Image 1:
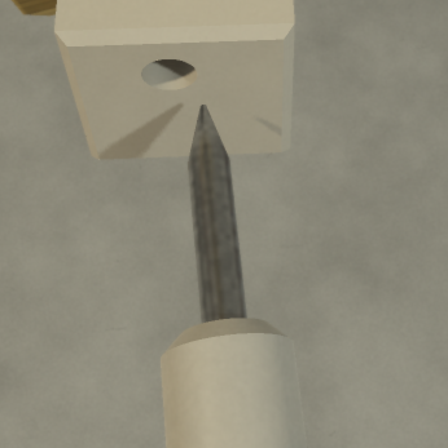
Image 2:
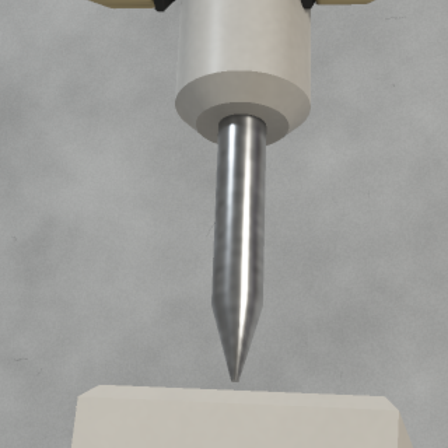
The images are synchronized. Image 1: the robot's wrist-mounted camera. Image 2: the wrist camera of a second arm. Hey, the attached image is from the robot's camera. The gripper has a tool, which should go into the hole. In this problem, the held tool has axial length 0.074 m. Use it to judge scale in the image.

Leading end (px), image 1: (203, 106)
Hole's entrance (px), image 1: (169, 74)
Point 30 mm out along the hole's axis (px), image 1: (165, 353)
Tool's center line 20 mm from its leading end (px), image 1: (221, 286)
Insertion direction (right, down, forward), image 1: [-0.06, -0.83, 0.56]
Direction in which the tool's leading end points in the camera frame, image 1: [-0.13, -0.87, 0.48]
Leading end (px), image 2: (235, 381)
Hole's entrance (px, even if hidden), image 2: (267, 404)
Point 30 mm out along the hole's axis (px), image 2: (292, 66)
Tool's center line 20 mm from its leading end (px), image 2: (241, 168)
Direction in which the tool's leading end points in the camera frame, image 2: [-0.01, 0.91, -0.40]
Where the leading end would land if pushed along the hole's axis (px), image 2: (232, 408)
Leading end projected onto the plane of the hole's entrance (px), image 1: (203, 88)
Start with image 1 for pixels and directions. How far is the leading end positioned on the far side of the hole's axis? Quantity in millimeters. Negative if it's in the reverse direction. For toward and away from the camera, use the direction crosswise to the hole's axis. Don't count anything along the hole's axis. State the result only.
3
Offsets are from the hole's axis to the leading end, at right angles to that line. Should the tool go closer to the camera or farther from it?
Closer
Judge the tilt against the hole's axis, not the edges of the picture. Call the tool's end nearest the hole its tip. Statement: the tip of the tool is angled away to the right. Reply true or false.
false
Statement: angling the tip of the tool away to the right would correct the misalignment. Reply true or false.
true
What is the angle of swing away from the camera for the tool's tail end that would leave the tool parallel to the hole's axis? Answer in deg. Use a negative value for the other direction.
-5
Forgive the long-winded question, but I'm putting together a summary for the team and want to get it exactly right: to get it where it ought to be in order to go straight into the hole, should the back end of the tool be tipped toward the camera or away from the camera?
Toward
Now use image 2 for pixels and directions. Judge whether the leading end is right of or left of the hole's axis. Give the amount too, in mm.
3 mm left
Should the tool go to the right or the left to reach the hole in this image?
The right
